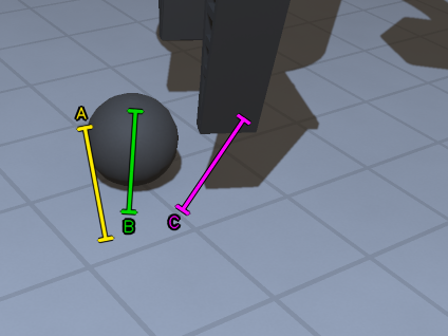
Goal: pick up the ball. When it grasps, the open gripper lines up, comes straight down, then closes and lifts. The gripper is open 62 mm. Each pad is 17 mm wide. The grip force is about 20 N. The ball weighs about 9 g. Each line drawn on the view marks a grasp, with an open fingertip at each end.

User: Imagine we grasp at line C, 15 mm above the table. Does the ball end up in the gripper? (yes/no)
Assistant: no
